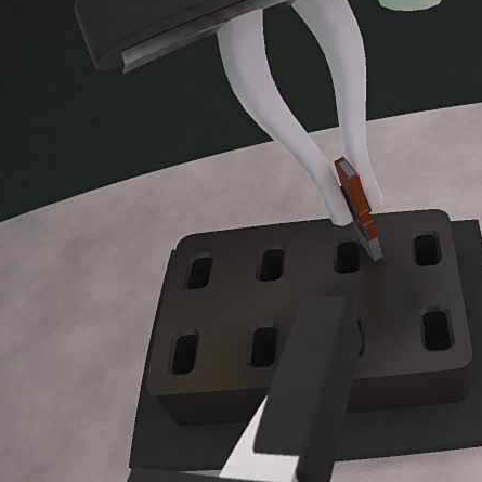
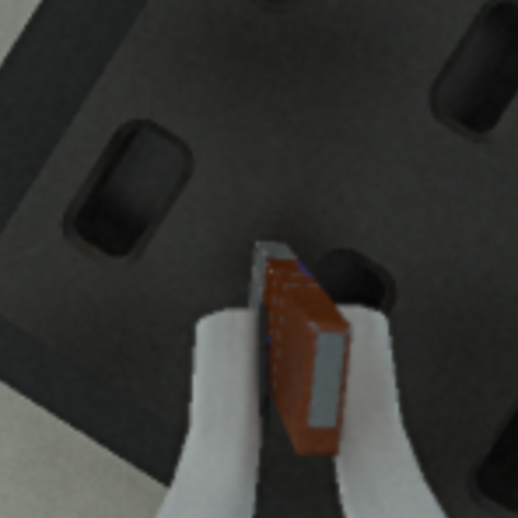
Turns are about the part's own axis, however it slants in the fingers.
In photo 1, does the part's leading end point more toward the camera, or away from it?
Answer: away

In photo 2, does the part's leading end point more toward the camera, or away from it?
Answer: away

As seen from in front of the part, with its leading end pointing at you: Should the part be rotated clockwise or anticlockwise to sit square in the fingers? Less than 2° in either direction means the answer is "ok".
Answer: clockwise

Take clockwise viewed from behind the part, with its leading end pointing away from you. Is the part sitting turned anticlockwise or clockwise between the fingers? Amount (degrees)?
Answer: clockwise, 8°

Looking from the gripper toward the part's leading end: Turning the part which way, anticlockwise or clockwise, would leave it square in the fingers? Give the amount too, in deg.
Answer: anticlockwise, 8°
